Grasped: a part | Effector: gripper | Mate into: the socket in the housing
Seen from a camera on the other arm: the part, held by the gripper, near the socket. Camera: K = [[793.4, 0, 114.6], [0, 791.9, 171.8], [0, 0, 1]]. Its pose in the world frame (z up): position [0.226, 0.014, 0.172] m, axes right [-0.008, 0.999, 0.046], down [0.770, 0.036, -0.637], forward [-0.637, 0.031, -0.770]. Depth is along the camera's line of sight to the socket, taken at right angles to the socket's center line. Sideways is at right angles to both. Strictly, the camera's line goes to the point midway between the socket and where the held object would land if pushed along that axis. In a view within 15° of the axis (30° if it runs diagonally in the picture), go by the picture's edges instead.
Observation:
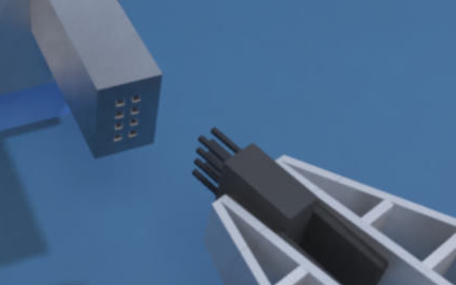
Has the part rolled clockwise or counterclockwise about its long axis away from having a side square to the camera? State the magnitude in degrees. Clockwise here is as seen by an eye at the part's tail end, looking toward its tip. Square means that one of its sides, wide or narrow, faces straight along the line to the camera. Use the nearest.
clockwise, 35 degrees

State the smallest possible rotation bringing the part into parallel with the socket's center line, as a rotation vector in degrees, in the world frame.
[0, 0, -18]

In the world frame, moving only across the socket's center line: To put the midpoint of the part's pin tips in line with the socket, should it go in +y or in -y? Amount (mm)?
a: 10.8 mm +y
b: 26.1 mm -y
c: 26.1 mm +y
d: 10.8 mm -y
d

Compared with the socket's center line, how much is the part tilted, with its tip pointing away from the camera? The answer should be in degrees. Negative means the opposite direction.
-8

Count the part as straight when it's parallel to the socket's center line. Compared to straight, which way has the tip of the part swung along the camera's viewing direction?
Toward the camera

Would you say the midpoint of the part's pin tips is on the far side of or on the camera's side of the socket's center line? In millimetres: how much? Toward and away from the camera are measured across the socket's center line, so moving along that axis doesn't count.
far side, 5.7 mm

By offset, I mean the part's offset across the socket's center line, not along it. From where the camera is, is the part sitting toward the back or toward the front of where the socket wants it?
back

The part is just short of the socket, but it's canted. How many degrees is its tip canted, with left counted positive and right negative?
+16°

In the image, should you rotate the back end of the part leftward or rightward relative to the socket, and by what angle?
Leftward, 16°

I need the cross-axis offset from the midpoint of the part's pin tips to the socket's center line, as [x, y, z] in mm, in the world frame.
[4.4, -10.8, 1.0]
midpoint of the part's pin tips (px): [203, 150]
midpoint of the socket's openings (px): [127, 118]
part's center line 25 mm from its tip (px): [293, 230]
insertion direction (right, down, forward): [-0.37, -0.73, 0.58]
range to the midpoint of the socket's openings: 16.6 cm
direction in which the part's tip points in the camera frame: [-0.64, -0.61, 0.47]
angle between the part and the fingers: 0 degrees
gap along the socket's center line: 12.7 mm
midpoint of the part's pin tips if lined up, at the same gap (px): [151, 162]
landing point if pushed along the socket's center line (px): [177, 108]
